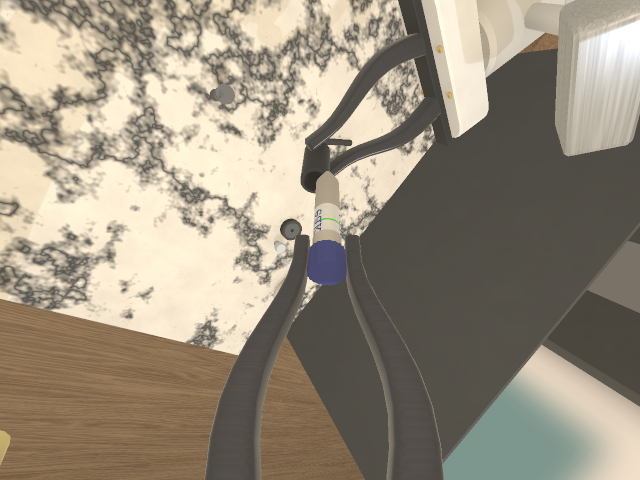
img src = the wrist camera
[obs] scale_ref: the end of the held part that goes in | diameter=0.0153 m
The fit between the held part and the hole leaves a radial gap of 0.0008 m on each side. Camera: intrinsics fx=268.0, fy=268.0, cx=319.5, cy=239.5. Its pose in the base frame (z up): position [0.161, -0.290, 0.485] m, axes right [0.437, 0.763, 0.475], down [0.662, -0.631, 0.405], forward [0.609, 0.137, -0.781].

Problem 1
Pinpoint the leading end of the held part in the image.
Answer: [327, 173]
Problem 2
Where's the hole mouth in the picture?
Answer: [314, 181]
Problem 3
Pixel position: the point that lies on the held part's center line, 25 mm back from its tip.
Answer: [327, 194]
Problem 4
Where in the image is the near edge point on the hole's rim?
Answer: [315, 171]
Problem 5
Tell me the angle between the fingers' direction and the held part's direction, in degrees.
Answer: 0.4
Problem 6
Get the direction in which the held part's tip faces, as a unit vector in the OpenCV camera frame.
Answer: [0.02, -0.72, 0.70]
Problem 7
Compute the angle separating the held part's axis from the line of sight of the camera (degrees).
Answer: 31.9
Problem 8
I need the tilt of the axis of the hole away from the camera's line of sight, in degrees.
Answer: 33.8
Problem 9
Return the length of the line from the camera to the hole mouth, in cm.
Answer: 19.9 cm
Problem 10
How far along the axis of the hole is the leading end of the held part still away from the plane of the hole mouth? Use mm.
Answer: 0.2 mm
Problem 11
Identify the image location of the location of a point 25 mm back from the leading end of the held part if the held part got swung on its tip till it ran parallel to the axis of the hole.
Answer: [327, 194]
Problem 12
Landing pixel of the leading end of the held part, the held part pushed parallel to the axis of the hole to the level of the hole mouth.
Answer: [327, 173]
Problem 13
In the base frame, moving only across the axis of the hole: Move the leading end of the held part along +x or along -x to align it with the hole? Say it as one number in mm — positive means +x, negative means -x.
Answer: 2.6
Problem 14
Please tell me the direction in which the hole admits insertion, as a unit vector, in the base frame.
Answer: [-0.04, 0.57, -0.82]
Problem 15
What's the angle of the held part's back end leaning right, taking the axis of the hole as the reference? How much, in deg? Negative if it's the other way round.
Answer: 0.4
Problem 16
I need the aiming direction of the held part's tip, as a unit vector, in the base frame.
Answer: [-0.04, 0.57, -0.82]
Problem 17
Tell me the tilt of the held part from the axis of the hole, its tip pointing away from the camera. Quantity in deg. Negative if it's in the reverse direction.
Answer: 0.0
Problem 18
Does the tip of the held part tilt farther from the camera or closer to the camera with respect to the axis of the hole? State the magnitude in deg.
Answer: 0.0 deg
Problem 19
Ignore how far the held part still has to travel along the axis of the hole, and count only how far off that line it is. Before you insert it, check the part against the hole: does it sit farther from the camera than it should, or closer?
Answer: Closer
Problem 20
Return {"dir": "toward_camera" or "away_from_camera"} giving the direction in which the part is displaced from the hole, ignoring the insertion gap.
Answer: {"dir": "toward_camera"}
